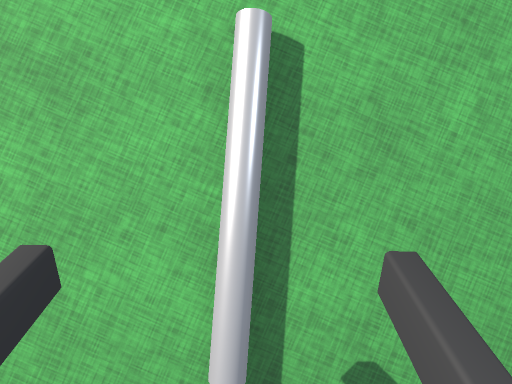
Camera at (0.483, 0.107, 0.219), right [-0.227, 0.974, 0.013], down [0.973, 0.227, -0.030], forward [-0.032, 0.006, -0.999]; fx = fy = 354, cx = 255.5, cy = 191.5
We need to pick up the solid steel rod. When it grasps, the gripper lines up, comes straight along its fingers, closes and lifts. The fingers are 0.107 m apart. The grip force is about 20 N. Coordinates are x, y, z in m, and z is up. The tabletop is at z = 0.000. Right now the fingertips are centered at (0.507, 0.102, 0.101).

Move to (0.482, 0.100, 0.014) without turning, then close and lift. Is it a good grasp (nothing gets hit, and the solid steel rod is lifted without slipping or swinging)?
Yes.

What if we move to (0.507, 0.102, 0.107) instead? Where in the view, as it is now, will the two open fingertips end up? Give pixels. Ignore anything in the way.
(47, 270) and (387, 276)
